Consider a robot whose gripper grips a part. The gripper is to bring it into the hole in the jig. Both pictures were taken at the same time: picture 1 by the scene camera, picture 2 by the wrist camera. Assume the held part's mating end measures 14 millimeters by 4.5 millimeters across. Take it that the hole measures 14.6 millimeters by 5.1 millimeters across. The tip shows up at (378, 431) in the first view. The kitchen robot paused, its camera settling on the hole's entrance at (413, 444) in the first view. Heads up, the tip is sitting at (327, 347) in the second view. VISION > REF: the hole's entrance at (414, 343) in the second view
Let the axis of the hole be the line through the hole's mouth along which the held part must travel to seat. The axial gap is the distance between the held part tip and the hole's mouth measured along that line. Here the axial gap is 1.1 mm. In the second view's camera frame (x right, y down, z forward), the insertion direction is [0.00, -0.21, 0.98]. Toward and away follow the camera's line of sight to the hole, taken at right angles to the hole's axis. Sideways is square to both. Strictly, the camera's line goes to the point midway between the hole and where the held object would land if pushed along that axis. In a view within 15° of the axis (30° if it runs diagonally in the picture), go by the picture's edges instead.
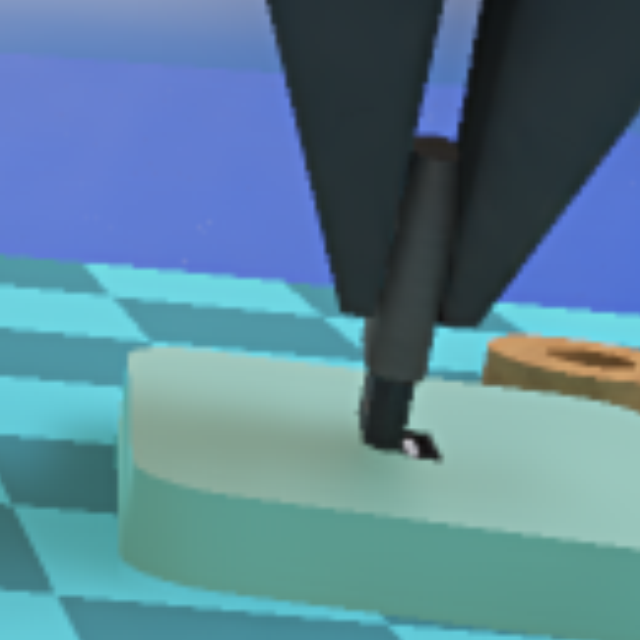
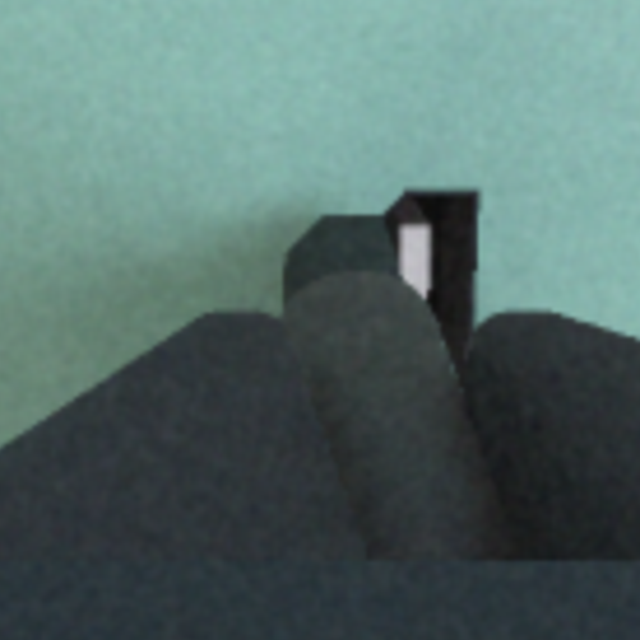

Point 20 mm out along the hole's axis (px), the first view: (442, 283)
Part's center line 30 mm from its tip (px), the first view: (425, 195)
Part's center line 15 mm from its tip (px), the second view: (366, 503)
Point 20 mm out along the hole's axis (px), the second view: (488, 497)
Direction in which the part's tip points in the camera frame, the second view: [0.00, -0.34, 0.94]
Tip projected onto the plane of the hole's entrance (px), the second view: (324, 341)
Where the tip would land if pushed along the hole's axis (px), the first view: (377, 439)

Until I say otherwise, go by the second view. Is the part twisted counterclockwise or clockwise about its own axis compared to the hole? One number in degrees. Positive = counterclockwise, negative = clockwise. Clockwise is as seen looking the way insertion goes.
0

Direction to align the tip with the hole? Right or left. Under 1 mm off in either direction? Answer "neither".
Right

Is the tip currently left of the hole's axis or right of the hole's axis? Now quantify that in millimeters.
Left, 4.0 mm

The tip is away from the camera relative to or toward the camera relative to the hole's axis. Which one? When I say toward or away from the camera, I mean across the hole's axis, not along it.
Toward

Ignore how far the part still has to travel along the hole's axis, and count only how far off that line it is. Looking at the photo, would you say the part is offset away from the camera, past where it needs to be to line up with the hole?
No

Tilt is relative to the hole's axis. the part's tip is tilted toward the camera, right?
yes

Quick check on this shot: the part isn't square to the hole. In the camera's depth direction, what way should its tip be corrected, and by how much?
Away from the camera, 7°

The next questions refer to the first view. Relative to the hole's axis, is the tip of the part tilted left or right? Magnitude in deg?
Left, 1°
